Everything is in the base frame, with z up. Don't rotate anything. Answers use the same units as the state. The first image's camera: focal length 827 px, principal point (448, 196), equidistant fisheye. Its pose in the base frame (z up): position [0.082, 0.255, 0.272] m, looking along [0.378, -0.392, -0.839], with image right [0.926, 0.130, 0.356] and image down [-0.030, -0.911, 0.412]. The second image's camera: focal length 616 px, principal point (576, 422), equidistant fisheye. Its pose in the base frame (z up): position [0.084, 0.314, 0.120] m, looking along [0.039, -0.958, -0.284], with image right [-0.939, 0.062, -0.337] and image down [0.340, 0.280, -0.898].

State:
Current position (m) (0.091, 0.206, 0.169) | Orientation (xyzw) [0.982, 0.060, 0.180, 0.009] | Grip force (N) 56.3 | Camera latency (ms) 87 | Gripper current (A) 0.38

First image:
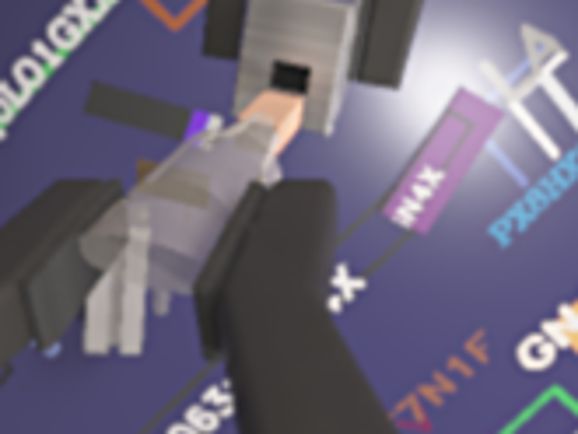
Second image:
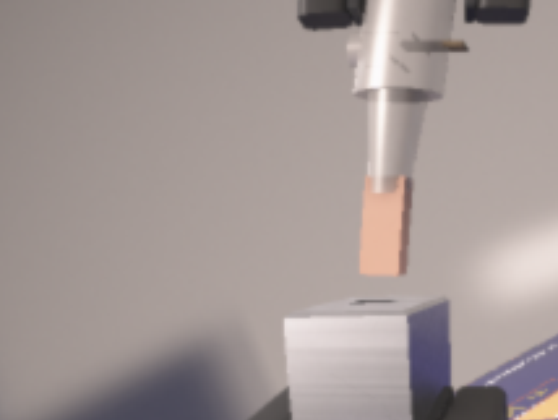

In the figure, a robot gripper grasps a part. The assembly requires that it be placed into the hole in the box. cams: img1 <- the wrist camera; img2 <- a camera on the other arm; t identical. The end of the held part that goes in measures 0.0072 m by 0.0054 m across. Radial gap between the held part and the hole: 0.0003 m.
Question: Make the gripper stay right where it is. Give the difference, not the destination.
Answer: (0.000, 0.000, 0.000)
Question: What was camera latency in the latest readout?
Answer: 87 ms
